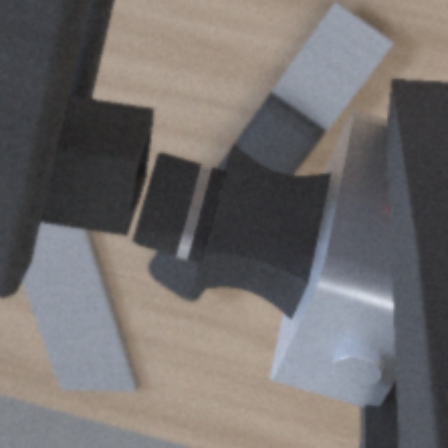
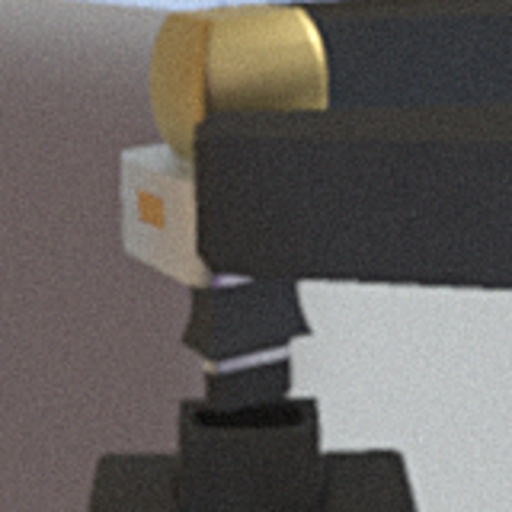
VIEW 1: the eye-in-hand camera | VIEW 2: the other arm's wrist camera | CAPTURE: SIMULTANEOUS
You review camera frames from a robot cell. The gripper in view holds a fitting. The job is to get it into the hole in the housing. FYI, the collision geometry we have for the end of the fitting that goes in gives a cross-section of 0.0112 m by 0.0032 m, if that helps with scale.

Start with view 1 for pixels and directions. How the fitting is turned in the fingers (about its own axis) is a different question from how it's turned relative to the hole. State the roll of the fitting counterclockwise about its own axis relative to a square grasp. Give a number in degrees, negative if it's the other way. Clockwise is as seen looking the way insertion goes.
30
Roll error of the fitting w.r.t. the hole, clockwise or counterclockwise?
counterclockwise
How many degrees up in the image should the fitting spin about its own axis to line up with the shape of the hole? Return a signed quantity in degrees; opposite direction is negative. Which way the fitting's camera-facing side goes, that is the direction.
30
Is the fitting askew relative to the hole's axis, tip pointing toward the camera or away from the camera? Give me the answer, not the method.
toward
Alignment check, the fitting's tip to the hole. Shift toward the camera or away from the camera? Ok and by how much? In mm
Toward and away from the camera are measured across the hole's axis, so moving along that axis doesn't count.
toward, 1 mm
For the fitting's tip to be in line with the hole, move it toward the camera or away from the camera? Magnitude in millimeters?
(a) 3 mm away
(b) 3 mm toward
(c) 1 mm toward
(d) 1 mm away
c
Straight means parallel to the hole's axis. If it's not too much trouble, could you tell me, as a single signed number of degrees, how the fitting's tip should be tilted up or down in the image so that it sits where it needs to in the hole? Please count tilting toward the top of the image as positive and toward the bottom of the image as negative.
-8°
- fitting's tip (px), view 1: (144, 196)
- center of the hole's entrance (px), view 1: (141, 170)
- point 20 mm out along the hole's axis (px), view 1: (344, 200)
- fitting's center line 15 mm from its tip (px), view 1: (290, 239)
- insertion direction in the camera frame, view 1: [-0.99, -0.15, 0.01]
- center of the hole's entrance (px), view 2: (248, 416)
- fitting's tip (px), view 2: (249, 399)
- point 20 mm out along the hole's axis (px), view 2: (244, 249)
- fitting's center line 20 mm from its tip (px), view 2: (242, 224)
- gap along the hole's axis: 1 mm
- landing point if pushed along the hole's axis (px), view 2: (249, 404)
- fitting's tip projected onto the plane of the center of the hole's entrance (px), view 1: (138, 195)
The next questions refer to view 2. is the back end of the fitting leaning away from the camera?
yes
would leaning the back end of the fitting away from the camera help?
no
